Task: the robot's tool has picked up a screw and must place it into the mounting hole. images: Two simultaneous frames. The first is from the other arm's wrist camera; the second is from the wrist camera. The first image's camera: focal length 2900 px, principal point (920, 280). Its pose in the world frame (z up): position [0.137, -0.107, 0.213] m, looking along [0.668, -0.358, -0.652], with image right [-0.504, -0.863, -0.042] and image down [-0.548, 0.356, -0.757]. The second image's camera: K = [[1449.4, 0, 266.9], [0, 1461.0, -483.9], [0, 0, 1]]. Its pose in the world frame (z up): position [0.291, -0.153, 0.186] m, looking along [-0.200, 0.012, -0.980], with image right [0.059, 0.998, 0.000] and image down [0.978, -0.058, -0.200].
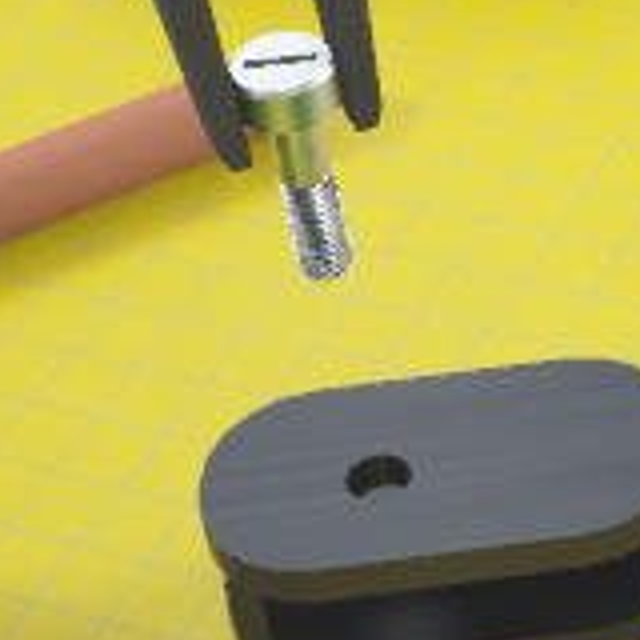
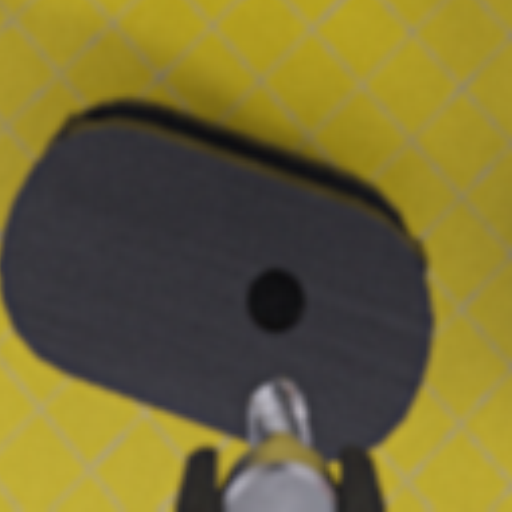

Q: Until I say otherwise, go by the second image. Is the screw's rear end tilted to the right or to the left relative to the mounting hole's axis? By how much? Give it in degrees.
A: 0°
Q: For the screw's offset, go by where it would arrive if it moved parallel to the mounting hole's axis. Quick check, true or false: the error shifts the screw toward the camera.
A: False
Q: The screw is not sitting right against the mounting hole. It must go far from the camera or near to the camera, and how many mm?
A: Near to the camera, by 0.8 mm.
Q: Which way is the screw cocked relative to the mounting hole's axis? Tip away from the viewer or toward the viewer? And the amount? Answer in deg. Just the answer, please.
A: 0°
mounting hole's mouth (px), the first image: (378, 477)
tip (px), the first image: (327, 266)
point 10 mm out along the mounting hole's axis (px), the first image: (360, 402)
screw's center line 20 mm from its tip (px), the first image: (287, 90)
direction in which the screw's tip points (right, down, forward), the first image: [0.04, 0.76, 0.65]
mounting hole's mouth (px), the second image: (275, 301)
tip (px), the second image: (278, 409)
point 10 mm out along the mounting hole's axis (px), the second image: (276, 333)
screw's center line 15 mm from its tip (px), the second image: (279, 485)
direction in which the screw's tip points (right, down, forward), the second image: [0.00, 0.20, 0.98]
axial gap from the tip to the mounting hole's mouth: 26.4 mm
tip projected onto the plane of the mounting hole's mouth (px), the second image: (276, 309)
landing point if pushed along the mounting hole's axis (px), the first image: (375, 472)
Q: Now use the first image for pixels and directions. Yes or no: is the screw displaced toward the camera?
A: No
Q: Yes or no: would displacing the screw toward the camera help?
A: Yes
